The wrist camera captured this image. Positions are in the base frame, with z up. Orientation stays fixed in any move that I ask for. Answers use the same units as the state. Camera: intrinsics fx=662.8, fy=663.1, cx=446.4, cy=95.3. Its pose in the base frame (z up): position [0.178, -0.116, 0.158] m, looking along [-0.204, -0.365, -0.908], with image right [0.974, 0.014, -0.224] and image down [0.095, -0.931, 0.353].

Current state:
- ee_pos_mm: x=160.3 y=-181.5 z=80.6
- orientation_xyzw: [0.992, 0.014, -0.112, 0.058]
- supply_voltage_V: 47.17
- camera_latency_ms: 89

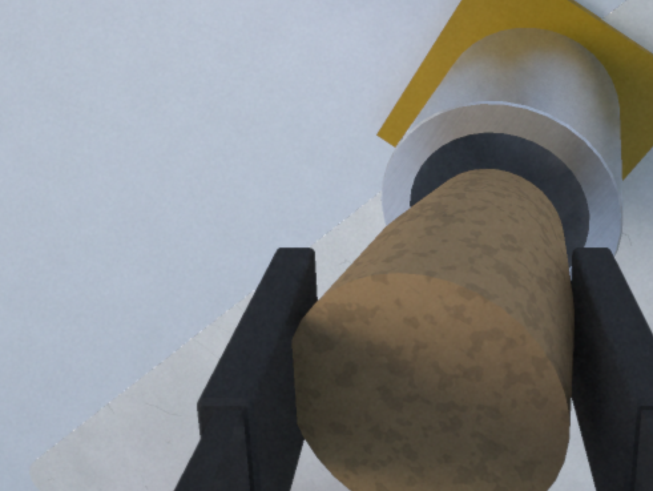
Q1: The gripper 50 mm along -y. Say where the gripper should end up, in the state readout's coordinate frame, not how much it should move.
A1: x=160.3 y=-231.5 z=80.6
